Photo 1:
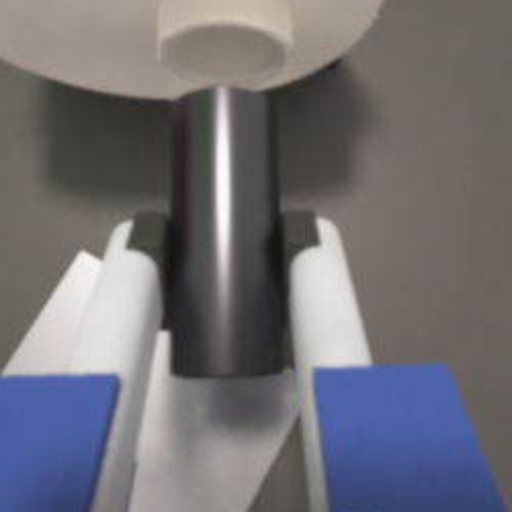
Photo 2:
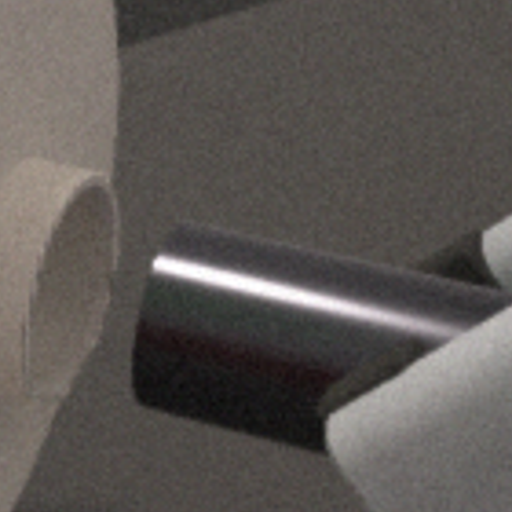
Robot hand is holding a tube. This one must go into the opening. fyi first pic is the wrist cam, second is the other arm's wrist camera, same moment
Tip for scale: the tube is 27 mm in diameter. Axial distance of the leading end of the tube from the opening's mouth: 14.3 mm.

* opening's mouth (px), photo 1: (225, 58)
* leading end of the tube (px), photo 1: (225, 109)
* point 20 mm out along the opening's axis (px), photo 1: (226, 130)
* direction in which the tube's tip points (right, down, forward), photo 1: [-0.02, -0.98, 0.19]
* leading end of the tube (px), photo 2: (167, 314)
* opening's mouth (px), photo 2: (74, 291)
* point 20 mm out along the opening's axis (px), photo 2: (205, 323)
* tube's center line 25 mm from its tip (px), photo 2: (340, 356)
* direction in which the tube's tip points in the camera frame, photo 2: [-0.90, -0.23, 0.37]
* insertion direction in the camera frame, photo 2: [-0.90, -0.23, 0.37]
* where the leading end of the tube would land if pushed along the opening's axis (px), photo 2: (74, 291)
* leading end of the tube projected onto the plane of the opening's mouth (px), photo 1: (225, 58)

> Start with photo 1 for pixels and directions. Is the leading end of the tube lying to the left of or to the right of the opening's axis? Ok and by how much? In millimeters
left, 0.2 mm

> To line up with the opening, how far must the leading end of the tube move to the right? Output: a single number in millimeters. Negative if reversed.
+0.2

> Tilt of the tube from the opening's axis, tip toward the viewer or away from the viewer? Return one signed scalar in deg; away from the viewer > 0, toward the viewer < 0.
0

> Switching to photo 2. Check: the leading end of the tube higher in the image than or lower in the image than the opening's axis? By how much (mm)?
lower, 0.1 mm
